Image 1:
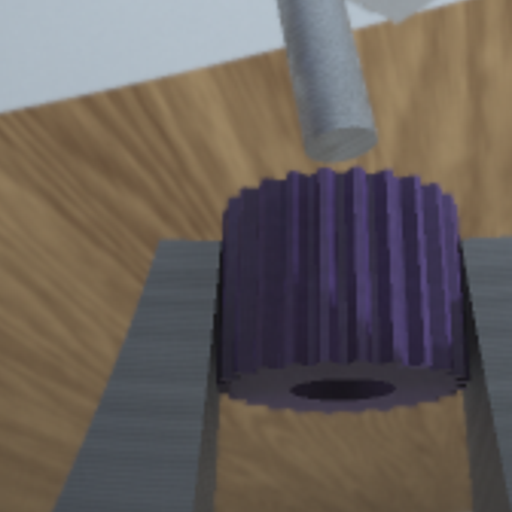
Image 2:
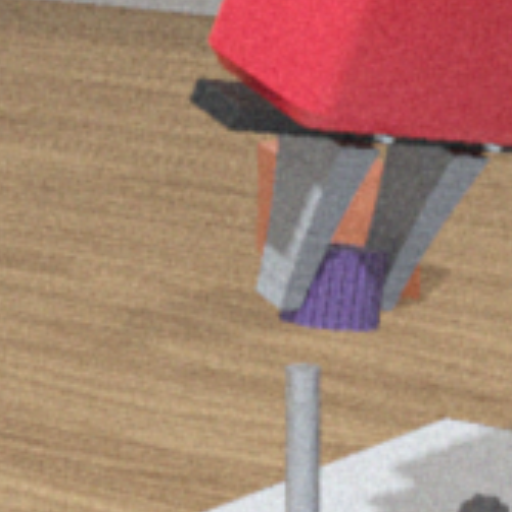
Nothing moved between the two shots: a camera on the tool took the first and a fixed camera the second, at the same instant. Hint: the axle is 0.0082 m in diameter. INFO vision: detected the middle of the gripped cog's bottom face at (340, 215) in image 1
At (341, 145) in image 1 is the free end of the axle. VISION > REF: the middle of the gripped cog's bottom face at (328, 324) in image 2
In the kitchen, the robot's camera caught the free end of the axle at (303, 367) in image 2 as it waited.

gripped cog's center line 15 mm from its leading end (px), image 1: (342, 359)
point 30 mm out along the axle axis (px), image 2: (304, 240)
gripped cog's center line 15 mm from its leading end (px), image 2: (337, 259)
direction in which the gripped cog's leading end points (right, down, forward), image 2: [-0.12, 0.99, -0.08]
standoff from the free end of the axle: 11 mm
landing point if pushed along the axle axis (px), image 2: (328, 370)
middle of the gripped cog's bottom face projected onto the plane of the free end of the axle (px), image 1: (320, 122)

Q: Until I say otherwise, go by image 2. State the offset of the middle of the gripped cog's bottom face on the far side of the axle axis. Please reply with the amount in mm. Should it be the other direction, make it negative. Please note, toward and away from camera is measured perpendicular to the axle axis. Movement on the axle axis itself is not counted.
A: -3

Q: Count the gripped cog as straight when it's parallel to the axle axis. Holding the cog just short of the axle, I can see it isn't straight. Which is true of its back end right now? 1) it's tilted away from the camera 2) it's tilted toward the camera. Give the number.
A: 1

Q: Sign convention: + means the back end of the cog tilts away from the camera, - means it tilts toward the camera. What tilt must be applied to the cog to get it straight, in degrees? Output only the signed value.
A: -7

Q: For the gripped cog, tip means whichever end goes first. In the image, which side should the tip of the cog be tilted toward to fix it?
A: Right

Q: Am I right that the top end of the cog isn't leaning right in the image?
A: No
